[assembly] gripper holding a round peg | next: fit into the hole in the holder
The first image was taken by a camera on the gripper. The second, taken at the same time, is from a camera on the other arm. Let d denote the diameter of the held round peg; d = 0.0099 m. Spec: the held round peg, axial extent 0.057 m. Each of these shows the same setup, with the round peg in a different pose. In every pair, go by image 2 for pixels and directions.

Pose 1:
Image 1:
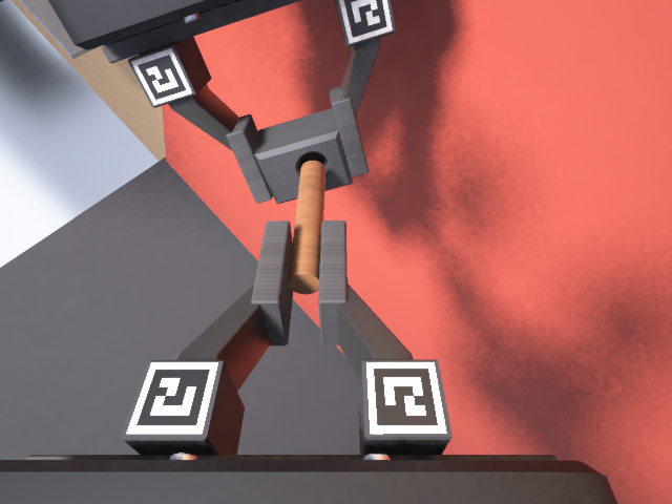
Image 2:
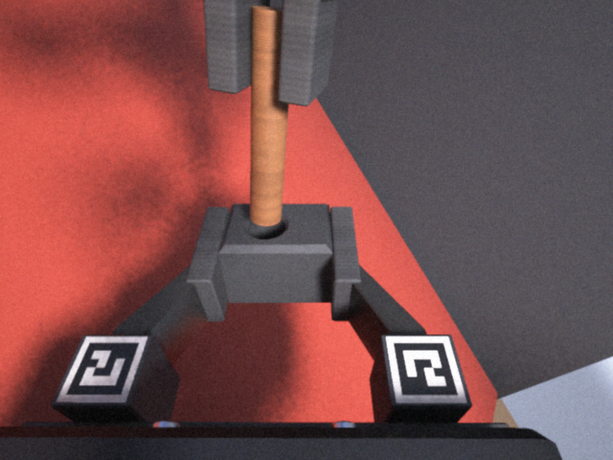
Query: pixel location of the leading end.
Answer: (265, 217)
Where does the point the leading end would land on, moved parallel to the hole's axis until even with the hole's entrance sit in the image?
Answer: (266, 225)
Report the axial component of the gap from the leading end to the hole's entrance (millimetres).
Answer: 3.5 mm

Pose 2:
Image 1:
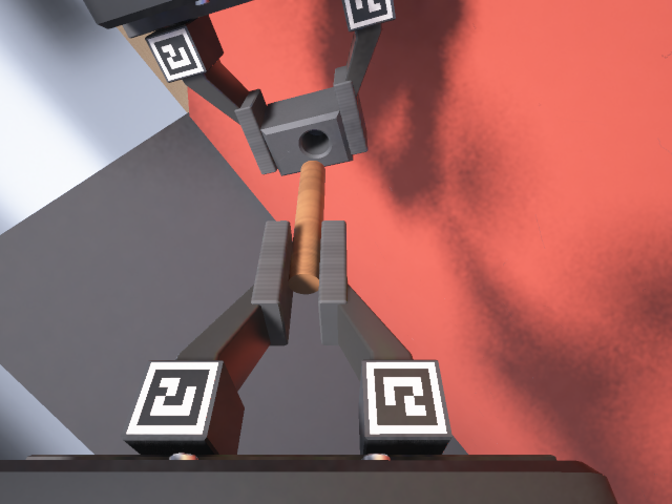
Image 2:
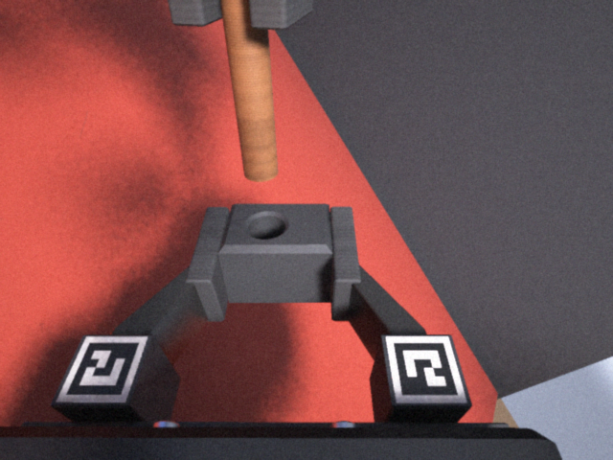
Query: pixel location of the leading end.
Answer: (261, 172)
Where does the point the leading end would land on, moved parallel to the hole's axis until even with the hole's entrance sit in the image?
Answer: (266, 224)
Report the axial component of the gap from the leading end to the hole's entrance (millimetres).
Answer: 19.5 mm

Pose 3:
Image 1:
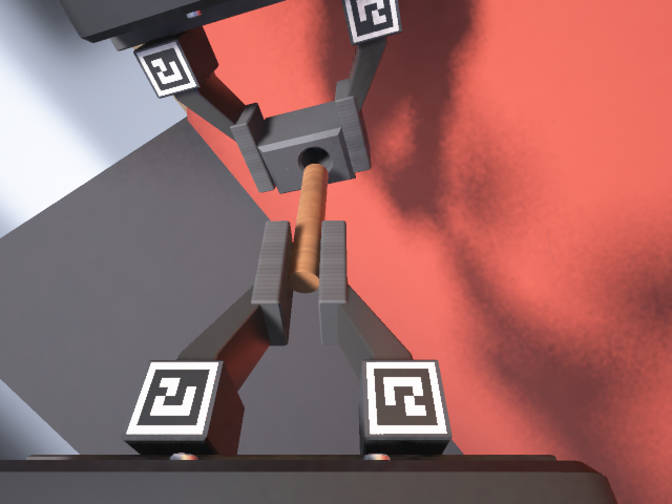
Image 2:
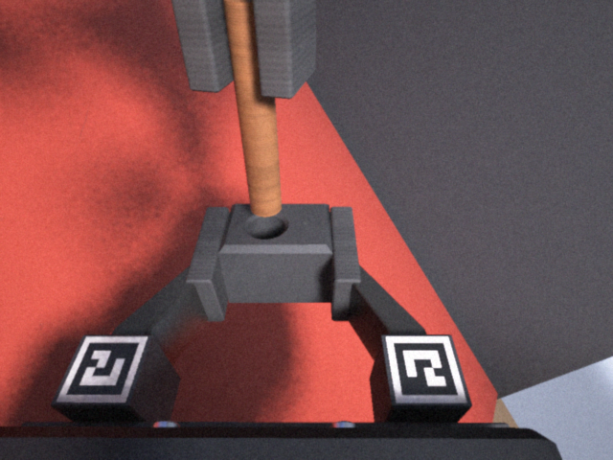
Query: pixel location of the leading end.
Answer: (266, 206)
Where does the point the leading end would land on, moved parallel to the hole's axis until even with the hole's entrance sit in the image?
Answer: (267, 221)
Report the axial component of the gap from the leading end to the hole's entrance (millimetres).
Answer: 5.9 mm

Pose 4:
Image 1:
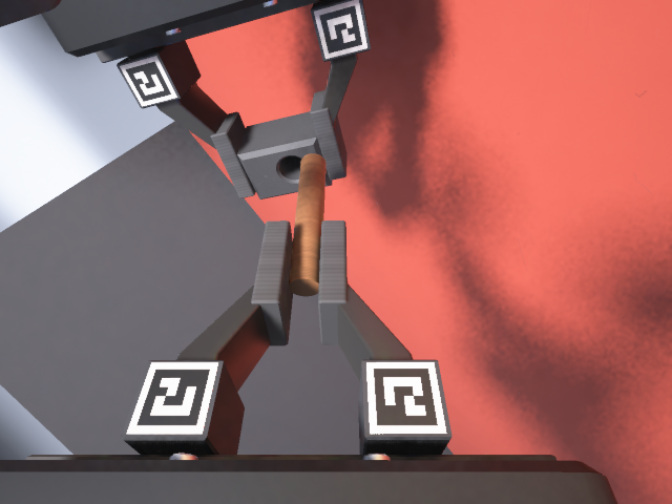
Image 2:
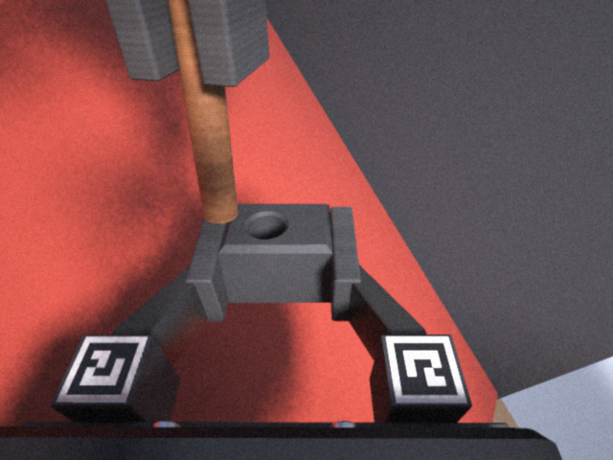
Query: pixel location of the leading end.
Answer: (221, 214)
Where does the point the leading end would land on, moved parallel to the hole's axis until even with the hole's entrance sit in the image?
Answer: (226, 239)
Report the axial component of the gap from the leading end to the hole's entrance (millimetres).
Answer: 10.1 mm

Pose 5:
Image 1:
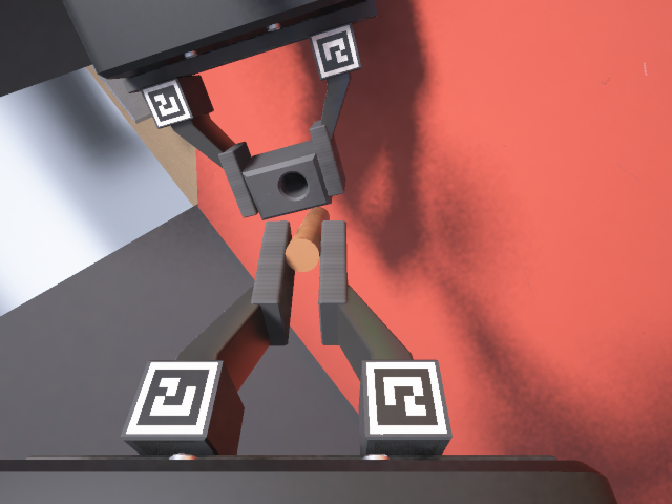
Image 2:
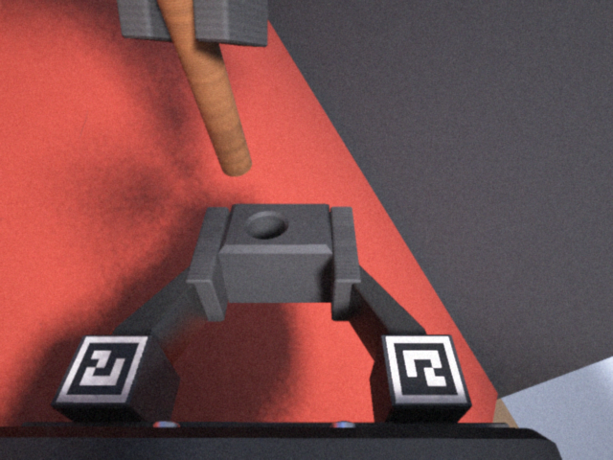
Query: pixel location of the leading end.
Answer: (236, 165)
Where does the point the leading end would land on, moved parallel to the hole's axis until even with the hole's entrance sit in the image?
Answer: (242, 205)
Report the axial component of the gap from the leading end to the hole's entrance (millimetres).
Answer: 15.8 mm

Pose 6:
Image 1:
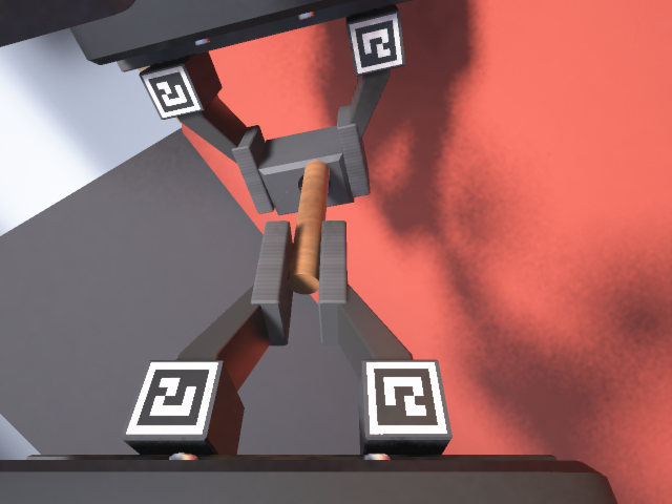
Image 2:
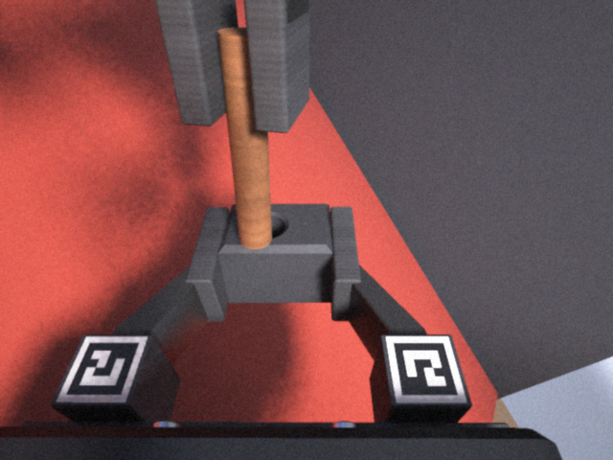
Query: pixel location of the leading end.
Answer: (255, 238)
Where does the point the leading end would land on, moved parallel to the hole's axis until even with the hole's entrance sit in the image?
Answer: (255, 239)
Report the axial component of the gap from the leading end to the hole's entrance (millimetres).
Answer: 0.4 mm
